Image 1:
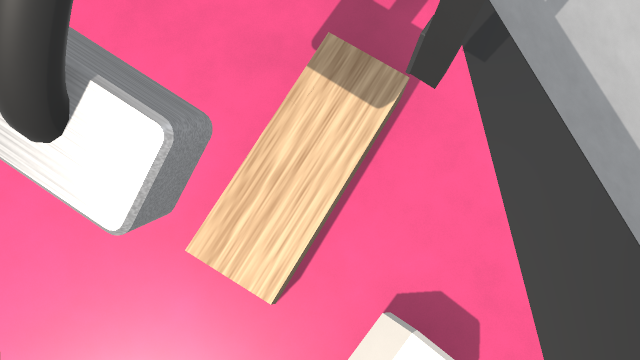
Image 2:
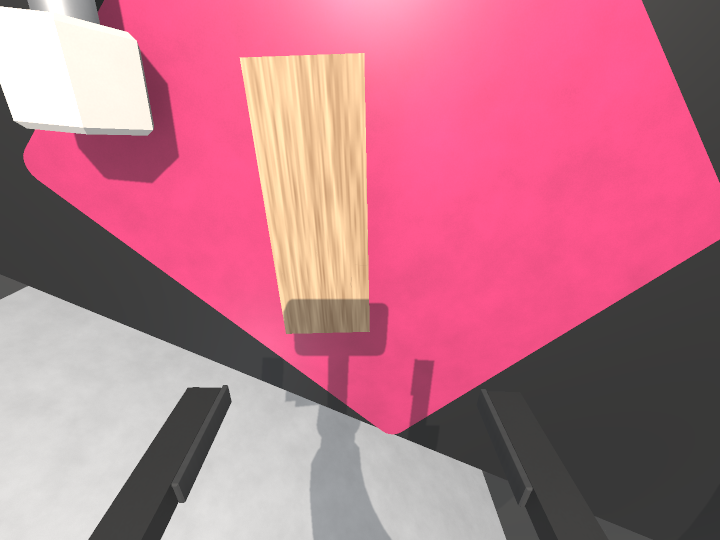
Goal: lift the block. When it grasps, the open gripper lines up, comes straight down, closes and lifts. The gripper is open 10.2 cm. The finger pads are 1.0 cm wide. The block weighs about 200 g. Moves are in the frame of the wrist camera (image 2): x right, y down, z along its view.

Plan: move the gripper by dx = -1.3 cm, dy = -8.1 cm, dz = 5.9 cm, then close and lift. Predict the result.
It's held firmly, and lifts cleanly.
